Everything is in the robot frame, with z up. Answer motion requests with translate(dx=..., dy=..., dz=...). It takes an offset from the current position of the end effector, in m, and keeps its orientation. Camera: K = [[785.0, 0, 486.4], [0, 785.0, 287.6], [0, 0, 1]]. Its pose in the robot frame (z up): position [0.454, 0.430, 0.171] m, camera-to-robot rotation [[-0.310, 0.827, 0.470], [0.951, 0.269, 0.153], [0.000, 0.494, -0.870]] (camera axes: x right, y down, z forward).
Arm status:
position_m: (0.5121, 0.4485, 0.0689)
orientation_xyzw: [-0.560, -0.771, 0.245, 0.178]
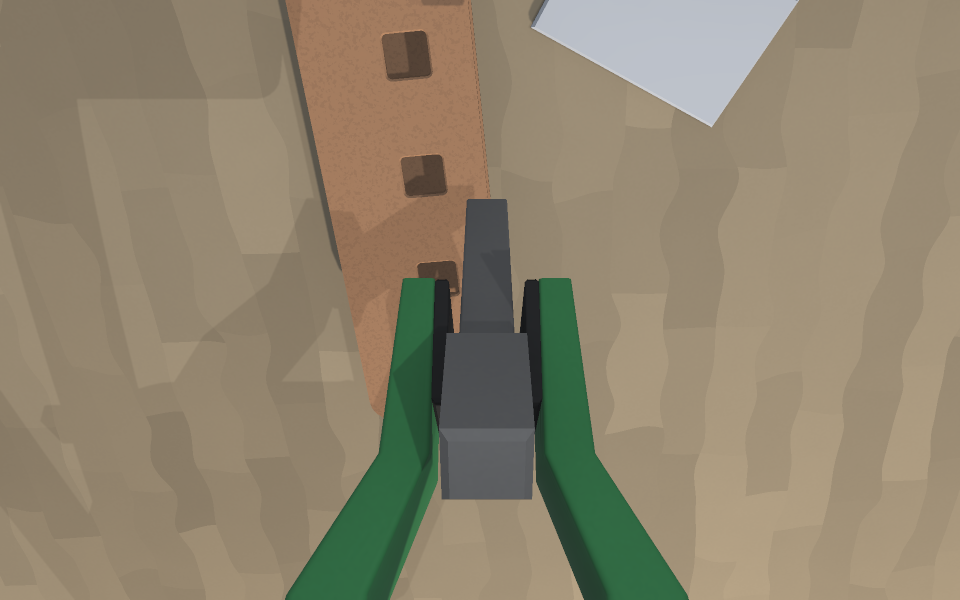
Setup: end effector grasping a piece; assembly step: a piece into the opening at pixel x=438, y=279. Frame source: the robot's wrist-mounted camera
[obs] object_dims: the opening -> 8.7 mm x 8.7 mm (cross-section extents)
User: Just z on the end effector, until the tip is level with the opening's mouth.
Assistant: translate(dx=0.0000, dy=0.0000, dz=-0.0175)
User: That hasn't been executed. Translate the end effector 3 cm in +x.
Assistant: translate(dx=0.0300, dy=0.0000, dz=0.0000)
